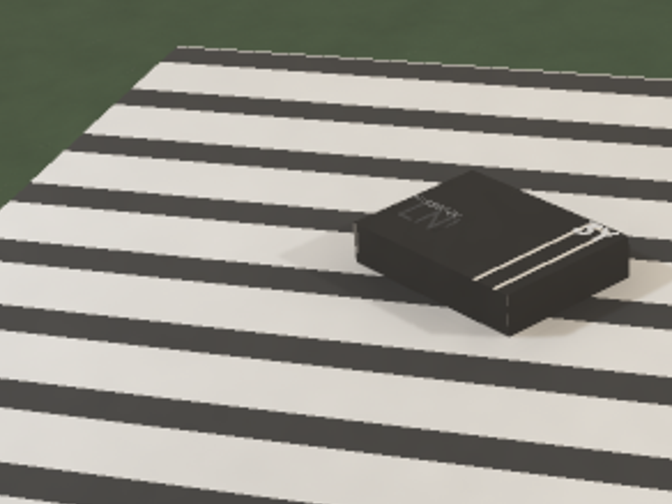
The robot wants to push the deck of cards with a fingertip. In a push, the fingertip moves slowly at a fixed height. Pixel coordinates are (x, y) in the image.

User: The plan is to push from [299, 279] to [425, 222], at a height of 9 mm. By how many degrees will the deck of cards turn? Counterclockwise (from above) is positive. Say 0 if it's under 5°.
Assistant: -27
